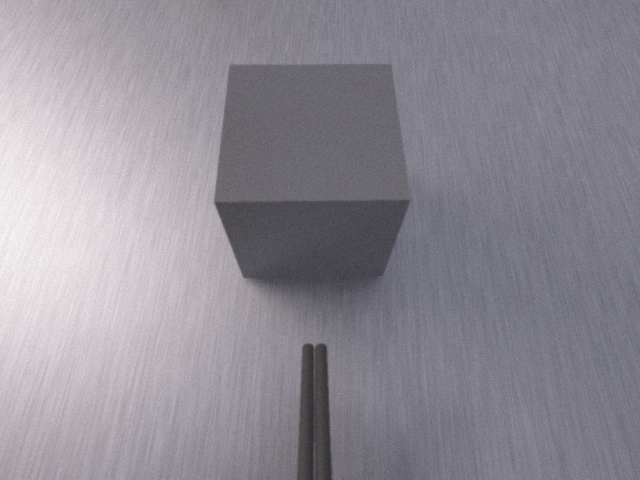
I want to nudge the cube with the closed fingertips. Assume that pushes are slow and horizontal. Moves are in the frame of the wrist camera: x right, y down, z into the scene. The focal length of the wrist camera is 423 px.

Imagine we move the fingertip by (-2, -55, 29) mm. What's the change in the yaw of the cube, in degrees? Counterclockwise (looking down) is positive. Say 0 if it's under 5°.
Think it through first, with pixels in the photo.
The push goes from (314, 365) to (311, 179).
In the photo, it goes mostly up.
The center of mass is at (312, 178). Projected to the push's height, it's at (312, 186).
The push's line passes through the center of mass.
Pushing up, through the center of mass, slides it with almost no turn.
Answer: 0

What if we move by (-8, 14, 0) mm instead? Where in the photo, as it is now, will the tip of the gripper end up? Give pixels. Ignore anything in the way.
(284, 418)
